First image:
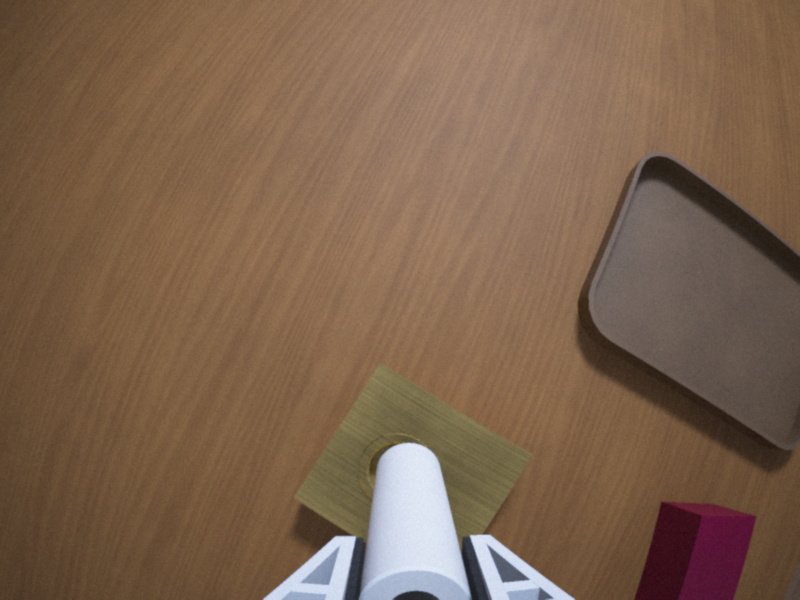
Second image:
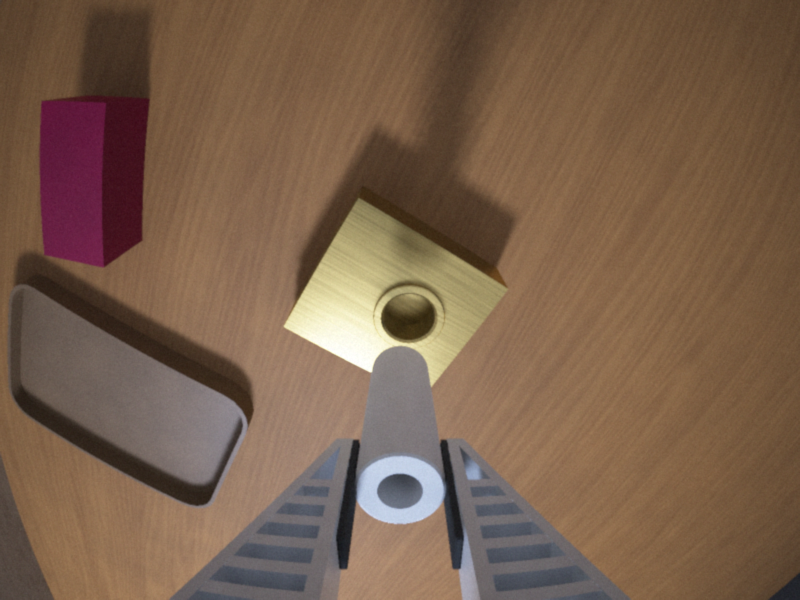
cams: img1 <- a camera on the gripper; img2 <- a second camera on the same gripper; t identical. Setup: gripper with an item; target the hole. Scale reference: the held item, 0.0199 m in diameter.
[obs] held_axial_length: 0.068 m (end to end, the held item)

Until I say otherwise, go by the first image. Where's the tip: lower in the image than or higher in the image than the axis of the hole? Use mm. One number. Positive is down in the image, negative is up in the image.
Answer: -5
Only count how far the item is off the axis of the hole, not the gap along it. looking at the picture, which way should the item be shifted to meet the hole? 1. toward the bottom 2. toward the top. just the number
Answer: 1
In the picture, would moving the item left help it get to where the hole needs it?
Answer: Yes
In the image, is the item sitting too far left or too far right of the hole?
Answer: Right
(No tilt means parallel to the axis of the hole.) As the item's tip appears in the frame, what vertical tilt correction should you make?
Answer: Tip tilted down
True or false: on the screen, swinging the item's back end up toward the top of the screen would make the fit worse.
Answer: False
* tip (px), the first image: (408, 473)
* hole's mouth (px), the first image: (396, 471)
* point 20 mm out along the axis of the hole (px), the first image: (396, 480)
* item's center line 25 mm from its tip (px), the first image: (410, 508)
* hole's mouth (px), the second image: (409, 318)
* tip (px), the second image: (400, 372)
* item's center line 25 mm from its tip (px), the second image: (400, 403)
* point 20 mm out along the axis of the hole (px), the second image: (410, 344)
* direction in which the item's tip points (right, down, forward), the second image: [0.00, -0.23, 0.97]
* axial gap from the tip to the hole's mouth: 31 mm
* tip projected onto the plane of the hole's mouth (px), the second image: (399, 328)
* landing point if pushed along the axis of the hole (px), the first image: (407, 459)
